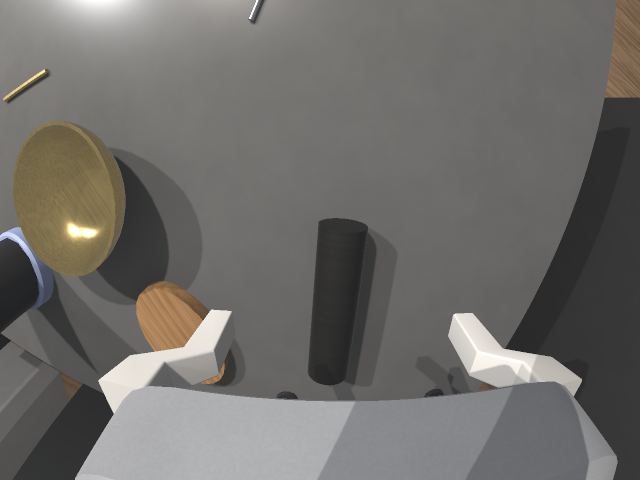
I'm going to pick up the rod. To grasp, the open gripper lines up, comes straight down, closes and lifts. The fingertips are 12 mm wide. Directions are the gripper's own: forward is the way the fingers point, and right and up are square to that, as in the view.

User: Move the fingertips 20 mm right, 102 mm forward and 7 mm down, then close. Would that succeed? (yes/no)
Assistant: yes

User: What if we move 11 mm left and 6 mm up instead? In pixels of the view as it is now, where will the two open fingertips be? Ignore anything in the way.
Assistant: (207, 309) and (429, 314)

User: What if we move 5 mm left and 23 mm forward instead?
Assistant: (236, 296) and (425, 300)
